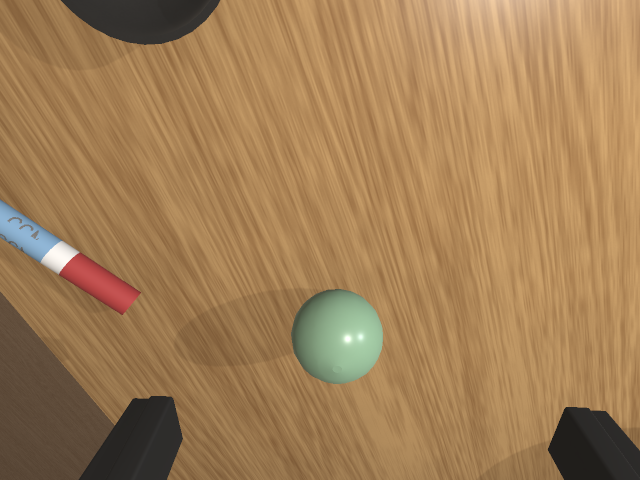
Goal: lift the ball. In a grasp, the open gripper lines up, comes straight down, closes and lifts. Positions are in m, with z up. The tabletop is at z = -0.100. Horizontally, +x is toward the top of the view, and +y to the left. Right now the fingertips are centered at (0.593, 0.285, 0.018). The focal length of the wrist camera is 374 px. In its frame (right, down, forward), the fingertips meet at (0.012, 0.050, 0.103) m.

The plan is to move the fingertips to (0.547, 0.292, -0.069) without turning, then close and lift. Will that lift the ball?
Yes.
